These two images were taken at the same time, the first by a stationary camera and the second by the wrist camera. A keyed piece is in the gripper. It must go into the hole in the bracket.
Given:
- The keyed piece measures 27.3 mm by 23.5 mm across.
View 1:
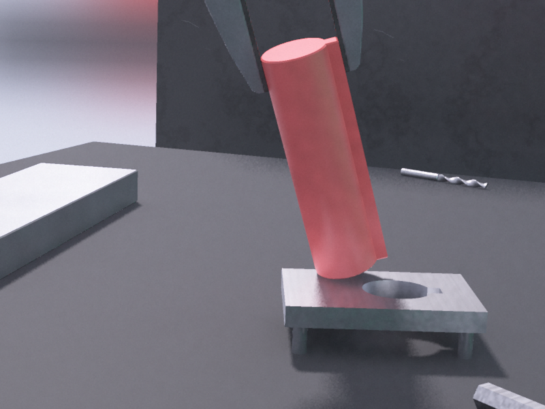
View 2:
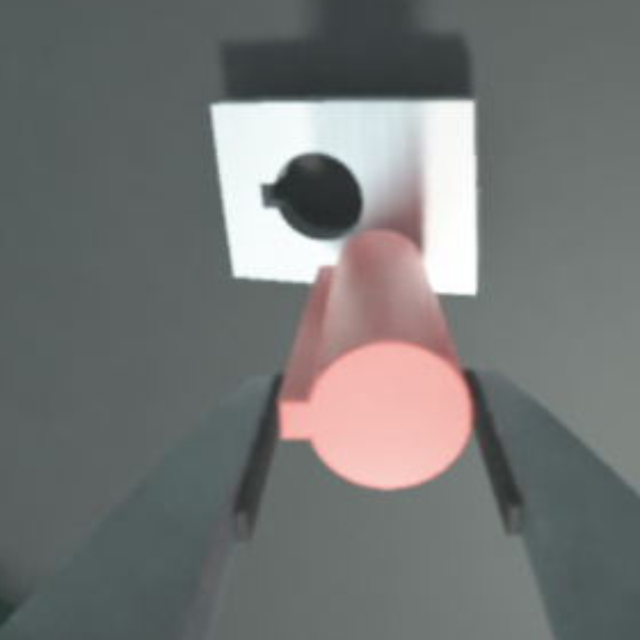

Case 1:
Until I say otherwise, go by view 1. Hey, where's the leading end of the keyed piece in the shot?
(346, 263)

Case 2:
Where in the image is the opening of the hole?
(396, 289)

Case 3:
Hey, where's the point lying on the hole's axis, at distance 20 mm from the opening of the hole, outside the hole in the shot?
(399, 234)

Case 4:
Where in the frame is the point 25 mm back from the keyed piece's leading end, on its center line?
(331, 204)

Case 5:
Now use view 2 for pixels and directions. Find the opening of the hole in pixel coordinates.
(317, 197)

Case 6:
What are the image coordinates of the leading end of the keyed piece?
(379, 274)

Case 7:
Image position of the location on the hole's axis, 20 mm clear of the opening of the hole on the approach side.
(288, 226)

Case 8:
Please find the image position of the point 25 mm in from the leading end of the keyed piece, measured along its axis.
(381, 301)

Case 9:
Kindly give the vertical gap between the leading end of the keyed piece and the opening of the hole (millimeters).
4.0

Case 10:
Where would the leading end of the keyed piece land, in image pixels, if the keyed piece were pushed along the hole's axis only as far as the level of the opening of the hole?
(383, 267)

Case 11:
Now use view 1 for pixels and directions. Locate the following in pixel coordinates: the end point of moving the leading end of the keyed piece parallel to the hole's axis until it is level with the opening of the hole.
(346, 274)

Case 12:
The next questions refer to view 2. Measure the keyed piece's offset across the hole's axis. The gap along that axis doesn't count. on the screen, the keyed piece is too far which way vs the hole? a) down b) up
a

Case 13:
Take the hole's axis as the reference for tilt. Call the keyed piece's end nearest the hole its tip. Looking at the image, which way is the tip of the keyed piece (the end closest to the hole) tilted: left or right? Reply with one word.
left

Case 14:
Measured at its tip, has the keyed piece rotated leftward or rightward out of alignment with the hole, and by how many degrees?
Leftward, 15°

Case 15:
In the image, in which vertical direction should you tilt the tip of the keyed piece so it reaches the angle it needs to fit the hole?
Up

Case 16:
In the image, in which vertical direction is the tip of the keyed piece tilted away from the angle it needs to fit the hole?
Down

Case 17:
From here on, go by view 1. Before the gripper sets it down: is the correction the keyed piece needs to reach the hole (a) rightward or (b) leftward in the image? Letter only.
a
